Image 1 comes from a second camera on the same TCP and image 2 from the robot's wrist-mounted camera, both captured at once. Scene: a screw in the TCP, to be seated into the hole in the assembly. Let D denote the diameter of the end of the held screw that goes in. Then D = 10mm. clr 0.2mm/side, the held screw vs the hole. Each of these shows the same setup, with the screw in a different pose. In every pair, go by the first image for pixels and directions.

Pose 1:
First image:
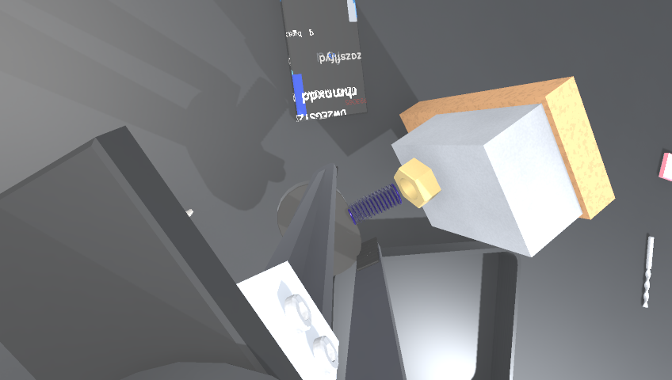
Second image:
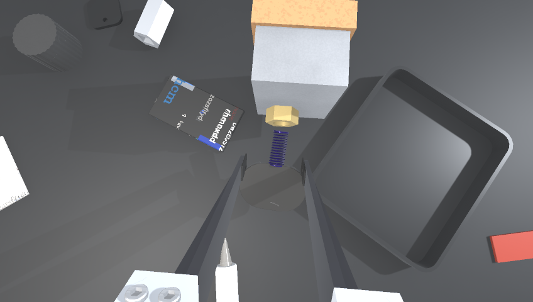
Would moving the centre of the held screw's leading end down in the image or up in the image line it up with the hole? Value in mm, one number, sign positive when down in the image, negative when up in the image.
1.3

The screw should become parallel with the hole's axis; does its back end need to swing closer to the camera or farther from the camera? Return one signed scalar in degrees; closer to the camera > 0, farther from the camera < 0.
14
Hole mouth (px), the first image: [408, 189]
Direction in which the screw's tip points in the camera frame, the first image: [0.91, -0.42, 0.01]
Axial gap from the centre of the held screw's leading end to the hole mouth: 3.7 mm

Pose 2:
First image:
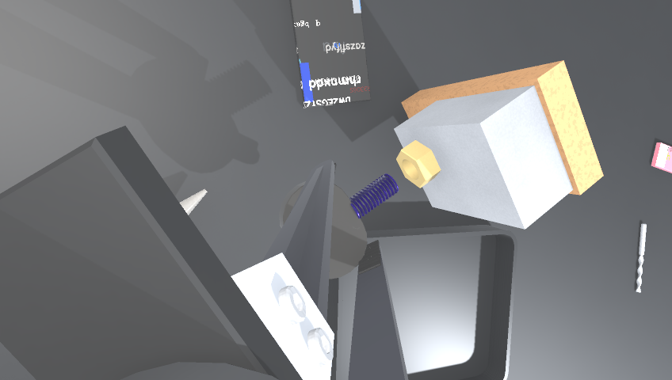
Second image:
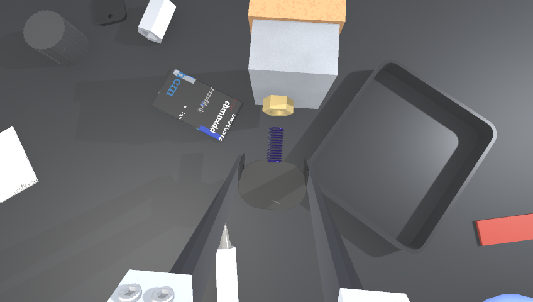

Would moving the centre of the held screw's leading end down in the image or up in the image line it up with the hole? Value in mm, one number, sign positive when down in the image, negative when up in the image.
0.0

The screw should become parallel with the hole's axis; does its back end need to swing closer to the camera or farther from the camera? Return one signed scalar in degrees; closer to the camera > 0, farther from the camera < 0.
0
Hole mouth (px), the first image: [410, 169]
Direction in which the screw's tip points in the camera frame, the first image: [0.80, -0.54, 0.26]
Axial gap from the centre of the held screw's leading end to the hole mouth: 10.6 mm
